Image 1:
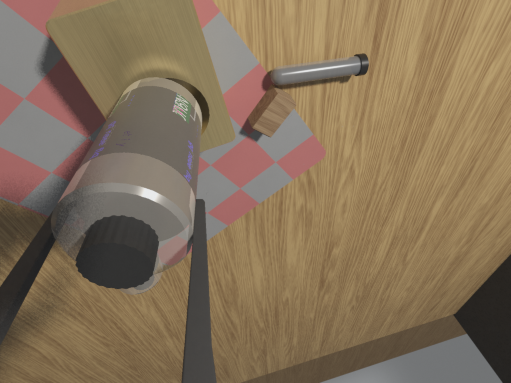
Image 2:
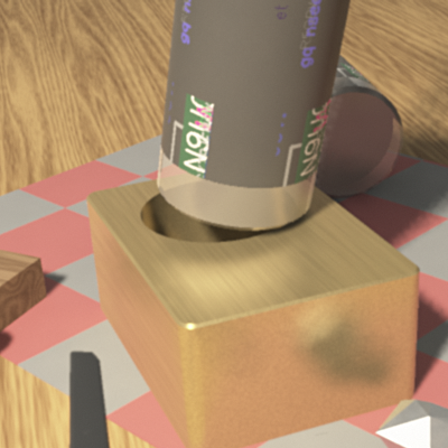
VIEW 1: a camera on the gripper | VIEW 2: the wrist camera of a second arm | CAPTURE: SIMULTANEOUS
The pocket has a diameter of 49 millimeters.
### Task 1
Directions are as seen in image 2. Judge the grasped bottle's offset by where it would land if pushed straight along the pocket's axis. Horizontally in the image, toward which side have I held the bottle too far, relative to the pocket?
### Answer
The right.
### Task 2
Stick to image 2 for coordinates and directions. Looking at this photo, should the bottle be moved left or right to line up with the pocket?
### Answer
It should be moved left.
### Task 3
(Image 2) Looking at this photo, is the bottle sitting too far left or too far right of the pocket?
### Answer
It's sitting too far right.
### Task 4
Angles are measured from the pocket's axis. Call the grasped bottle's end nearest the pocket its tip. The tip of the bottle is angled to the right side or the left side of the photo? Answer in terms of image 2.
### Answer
It is angled to the left side.
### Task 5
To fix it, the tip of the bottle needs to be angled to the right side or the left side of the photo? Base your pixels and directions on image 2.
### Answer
It needs to be angled to the right side.
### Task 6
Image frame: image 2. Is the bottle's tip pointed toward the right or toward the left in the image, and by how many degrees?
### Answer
Toward the left, 10°
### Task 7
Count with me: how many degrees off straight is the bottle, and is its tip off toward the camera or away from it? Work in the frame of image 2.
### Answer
4 degrees, away from the camera.
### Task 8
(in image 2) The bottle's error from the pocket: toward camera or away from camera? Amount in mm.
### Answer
Toward camera, 3.3 mm.
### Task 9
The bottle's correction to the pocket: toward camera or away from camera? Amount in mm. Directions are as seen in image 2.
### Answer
Away from camera, 3.3 mm.
